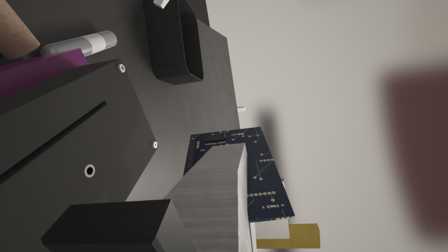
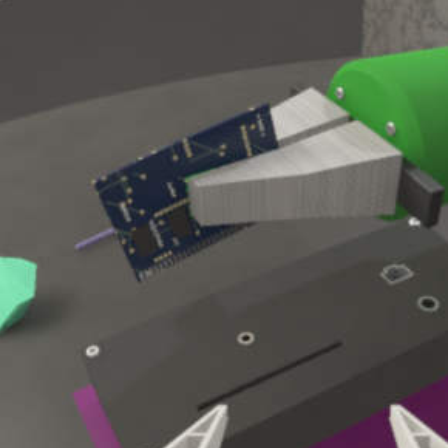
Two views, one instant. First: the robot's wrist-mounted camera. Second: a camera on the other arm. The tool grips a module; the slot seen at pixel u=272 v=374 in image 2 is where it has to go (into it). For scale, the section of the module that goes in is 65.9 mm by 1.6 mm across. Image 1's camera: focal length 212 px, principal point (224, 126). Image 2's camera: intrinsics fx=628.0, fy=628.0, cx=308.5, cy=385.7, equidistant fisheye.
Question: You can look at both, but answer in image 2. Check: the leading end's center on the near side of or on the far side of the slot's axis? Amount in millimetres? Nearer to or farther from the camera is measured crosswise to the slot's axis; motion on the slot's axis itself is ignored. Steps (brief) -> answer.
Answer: Image 2: leading end at (216, 241), slot at (272, 374)
Image 1: leading end at (184, 170), slot at (64, 132)
Let g be the gap along the axis, d the offset away from image 2's camera, and s the offset to the right in image 2
s ≈ -16.4 mm
In image 2 it looks 51.2 mm out along the axis: 0.65 g + 0.76 d + 0.04 s = 51.2
In image 1 it looks 26.4 mm across the axis (down is positive): 1.0 d + 0.06 s = 26.4
Solving: g = 47.8 mm, d = 27.4 mm
Final answer: 27.4 mm to the far side
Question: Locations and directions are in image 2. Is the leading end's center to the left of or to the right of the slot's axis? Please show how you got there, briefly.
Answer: Leading end at (216, 241), slot at (272, 374)
Gap along the axis ≈ 47.8 mm
Pushed straight in, it lands at (228, 330)
Its miss has a component of 39.4 px left
Scale that way ≈ 2.41 px/mm
Offset = 39.4 / 2.41 = 16.3 mm
Final answer: left
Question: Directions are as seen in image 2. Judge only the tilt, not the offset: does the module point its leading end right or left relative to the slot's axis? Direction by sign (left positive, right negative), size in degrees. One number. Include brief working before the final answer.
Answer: Leading end at (216, 241)
30 mm back along its center line: (194, 176)
If it were straight, that would be at (207, 174)
The difference has a component of 13.7 px left
At about 2.88 px/mm, that's 13.7 / 2.88 = 4.8 mm
Its back end leans asin(4.8 / 30) = 9° that way, so its leading end points right
Final answer: -9
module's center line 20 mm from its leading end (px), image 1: (223, 165)
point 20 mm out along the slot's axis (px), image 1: (102, 128)
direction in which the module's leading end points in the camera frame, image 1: [-0.99, 0.12, 0.02]
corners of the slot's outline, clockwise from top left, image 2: (197, 406), (340, 340), (343, 344), (199, 410)
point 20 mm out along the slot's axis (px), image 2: (270, 339)
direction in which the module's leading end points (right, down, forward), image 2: [0.16, 0.62, 0.77]
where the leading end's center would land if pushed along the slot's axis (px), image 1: (102, 176)
